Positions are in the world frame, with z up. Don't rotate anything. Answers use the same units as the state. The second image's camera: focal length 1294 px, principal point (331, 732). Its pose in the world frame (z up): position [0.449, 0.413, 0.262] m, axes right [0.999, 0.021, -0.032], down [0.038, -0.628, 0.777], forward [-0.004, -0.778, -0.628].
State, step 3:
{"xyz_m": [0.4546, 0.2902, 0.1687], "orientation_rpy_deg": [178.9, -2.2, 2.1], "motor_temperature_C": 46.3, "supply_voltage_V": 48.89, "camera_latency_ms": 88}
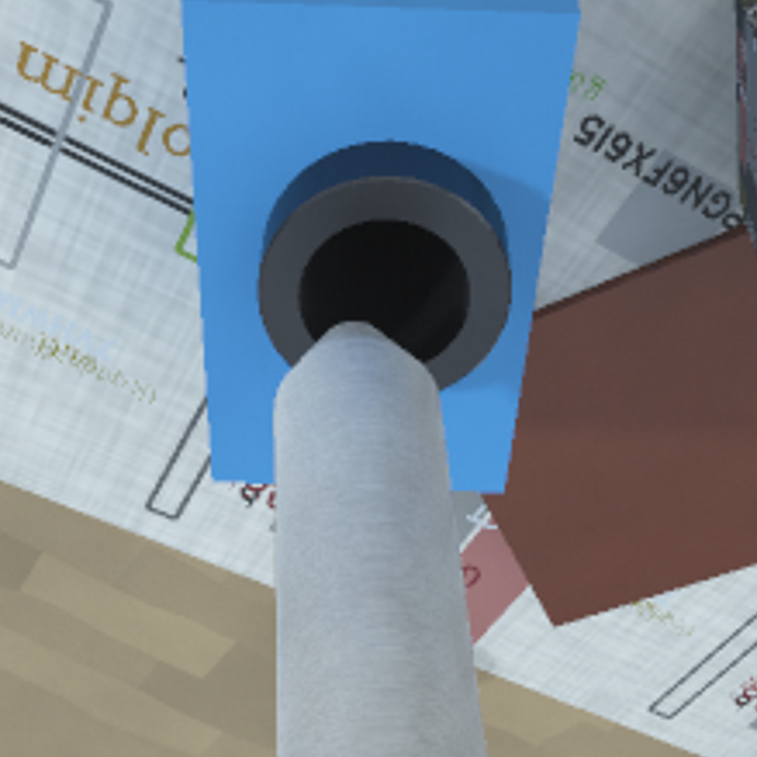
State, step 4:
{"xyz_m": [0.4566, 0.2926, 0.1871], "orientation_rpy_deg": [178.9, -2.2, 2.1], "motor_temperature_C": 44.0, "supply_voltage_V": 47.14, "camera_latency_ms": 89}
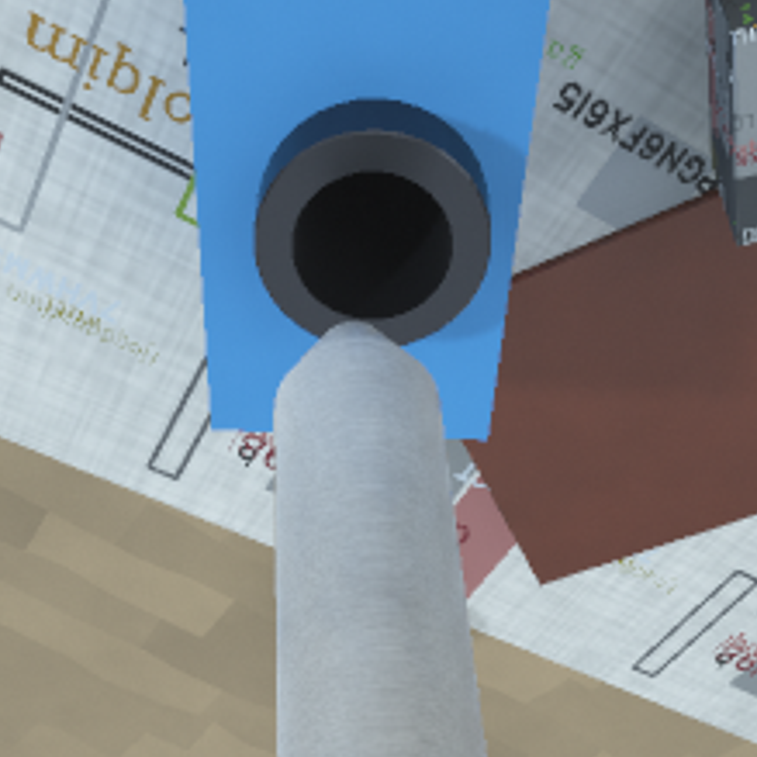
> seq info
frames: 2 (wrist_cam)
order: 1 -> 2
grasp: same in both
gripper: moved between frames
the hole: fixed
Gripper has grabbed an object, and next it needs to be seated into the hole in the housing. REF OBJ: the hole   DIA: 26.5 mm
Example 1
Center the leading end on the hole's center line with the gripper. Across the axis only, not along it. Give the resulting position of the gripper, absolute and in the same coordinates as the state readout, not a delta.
[0.4592, 0.2946, 0.1871]
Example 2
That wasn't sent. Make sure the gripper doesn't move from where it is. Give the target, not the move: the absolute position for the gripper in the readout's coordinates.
[0.4566, 0.2926, 0.1871]
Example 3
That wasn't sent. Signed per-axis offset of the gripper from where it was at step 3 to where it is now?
[0.0020, 0.0024, 0.0184]
